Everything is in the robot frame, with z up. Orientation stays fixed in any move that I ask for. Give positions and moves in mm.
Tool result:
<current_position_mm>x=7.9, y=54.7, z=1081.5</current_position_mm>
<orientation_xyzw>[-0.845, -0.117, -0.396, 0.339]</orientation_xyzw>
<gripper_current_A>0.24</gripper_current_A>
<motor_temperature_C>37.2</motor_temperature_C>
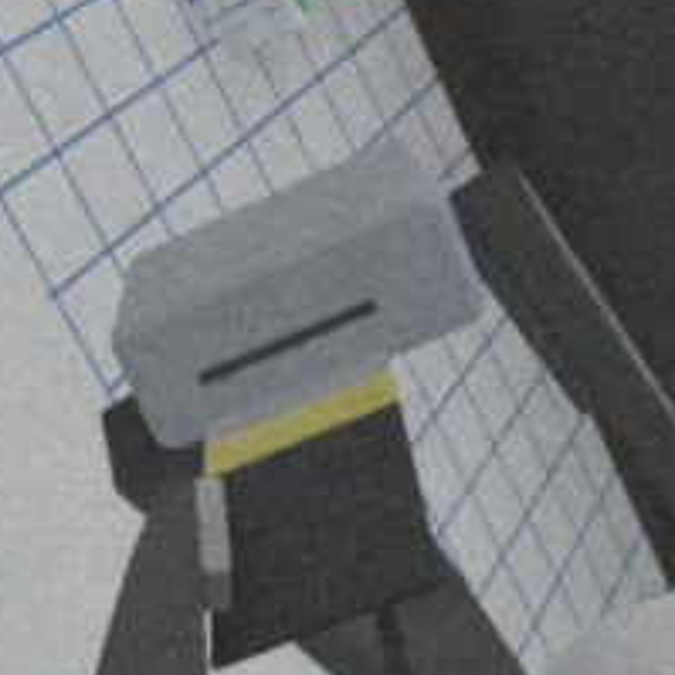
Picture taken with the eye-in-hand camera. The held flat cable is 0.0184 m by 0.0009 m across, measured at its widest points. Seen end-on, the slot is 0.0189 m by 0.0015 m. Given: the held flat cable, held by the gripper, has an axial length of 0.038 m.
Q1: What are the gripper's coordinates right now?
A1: x=7.9, y=54.7, z=1081.5
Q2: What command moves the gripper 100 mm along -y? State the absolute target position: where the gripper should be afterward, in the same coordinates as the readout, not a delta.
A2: x=7.9, y=-45.3, z=1081.5
